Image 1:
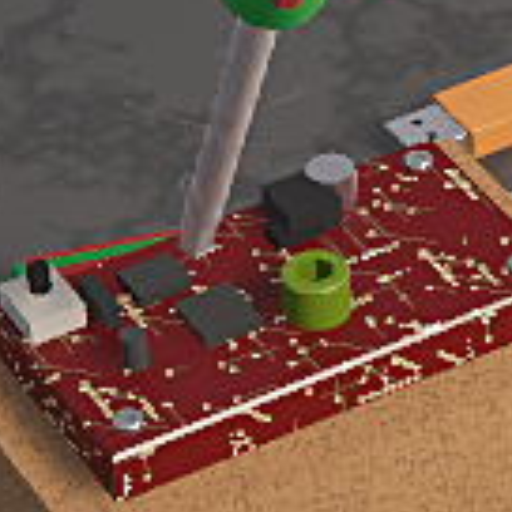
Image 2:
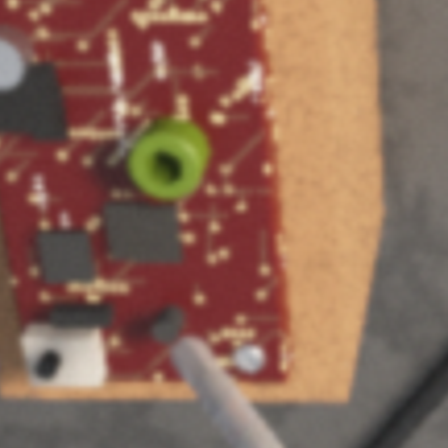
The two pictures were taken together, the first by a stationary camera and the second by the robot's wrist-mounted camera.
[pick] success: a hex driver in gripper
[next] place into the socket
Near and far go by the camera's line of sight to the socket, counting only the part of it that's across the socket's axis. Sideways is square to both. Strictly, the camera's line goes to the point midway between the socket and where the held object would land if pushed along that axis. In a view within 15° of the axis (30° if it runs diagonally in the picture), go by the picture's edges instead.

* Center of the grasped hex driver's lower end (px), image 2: x=186, y=350
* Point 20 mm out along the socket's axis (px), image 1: x=307, y=161
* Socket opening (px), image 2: x=163, y=167
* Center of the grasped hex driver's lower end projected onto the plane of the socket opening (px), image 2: x=207, y=294
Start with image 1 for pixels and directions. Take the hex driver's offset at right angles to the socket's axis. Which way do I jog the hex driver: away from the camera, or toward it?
away
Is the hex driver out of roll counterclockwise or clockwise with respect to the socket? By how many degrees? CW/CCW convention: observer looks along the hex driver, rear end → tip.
2° counterclockwise
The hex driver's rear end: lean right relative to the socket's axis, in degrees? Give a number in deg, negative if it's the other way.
9
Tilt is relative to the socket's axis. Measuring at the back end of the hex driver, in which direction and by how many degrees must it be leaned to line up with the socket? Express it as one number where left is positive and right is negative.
+9°
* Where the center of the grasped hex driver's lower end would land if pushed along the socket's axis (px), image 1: x=203, y=334
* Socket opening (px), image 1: x=314, y=270
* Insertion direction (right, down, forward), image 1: [0.02, 0.74, 0.67]
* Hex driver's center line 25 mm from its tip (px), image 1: x=215, y=168
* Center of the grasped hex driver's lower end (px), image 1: x=194, y=241
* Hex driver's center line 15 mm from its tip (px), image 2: x=225, y=403
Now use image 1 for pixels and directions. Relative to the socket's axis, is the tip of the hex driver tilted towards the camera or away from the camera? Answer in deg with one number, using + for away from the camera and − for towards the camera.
29
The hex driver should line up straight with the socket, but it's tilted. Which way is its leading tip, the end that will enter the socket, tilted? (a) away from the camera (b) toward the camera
a
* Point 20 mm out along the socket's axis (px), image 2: x=134, y=226
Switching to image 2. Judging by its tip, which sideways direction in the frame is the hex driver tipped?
Left
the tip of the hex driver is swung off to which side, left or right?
left
